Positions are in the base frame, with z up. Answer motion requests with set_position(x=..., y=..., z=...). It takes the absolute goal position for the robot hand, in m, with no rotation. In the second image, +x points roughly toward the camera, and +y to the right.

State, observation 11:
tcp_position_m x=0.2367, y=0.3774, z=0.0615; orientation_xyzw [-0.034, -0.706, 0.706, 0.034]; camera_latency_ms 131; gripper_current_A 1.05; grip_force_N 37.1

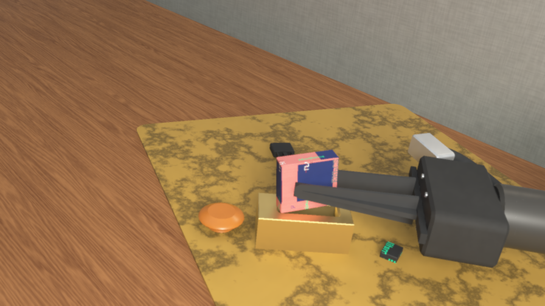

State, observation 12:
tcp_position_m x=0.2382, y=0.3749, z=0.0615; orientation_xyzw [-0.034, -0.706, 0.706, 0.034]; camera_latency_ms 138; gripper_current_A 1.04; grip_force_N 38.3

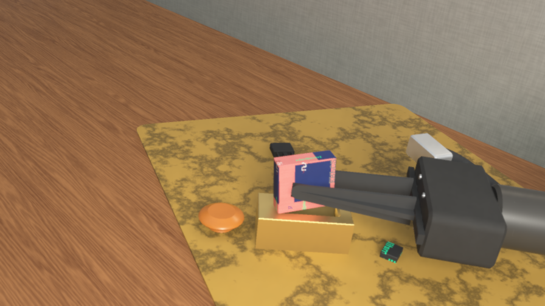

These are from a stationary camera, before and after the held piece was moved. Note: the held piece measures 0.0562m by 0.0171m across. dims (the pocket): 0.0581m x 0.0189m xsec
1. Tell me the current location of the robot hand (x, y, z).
x=0.2382, y=0.3749, z=0.0615
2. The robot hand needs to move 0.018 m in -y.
set_position(x=0.2382, y=0.3569, z=0.0615)
